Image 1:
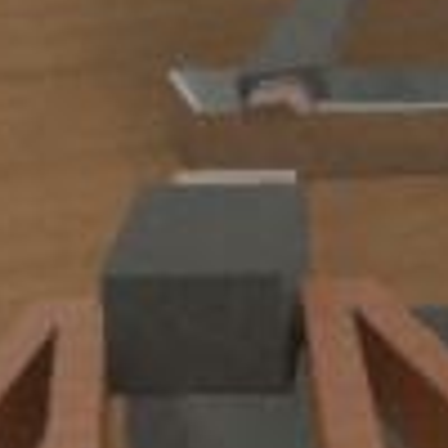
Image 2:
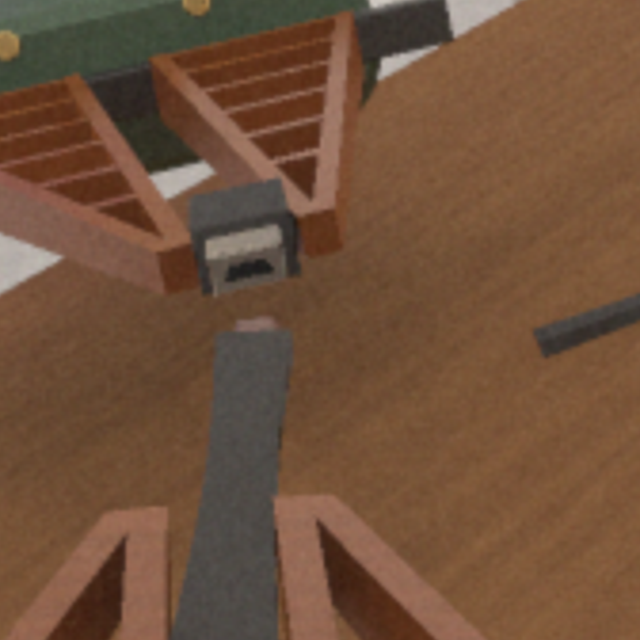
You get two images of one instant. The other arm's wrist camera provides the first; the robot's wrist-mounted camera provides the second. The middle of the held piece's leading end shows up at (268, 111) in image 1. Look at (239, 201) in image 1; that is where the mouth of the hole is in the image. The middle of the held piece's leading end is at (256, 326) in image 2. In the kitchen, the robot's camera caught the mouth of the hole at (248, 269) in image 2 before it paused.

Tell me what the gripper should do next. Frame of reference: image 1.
Swing the held piece's back end 3° left, pivoting on its tip. Twist it 8° counterclockwise, as seen from its back end. Then guide it straight in.
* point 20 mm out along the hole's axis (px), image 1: (267, 114)
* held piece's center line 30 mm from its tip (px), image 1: (324, 8)
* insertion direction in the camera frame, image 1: [-0.12, 0.08, -0.99]
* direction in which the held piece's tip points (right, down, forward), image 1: [-0.18, 0.09, -0.98]
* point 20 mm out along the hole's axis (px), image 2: (255, 322)
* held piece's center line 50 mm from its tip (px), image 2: (237, 522)
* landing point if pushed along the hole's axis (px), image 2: (248, 270)
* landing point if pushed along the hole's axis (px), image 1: (238, 202)
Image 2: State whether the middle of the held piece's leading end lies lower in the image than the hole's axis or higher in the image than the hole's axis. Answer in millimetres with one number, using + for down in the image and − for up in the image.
+0.1
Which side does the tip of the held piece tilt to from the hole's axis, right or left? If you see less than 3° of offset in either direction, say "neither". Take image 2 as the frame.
right
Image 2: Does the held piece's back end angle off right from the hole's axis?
no
